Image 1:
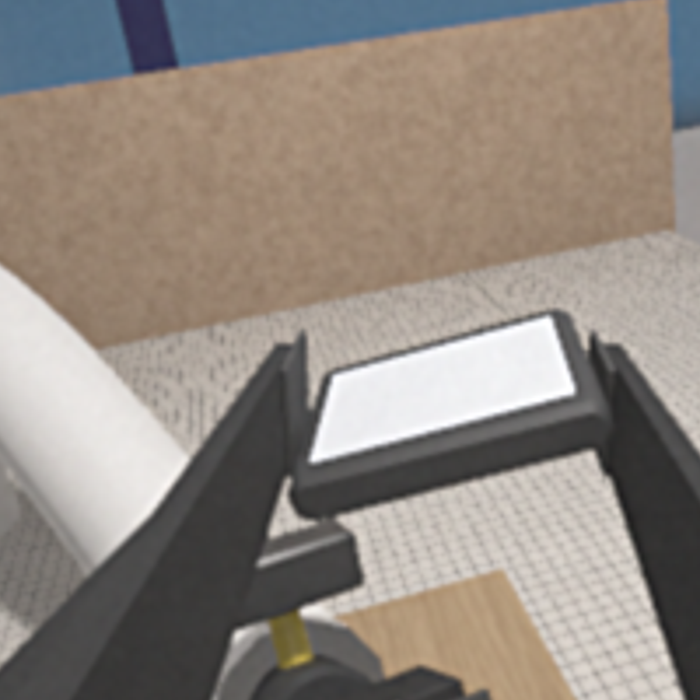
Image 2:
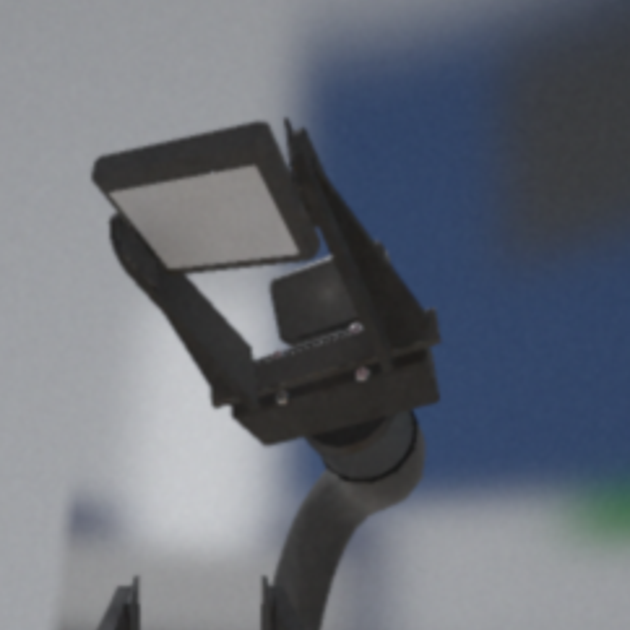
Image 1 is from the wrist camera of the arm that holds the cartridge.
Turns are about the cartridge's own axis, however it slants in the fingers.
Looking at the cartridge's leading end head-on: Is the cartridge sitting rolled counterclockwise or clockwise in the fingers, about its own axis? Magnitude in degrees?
16° clockwise
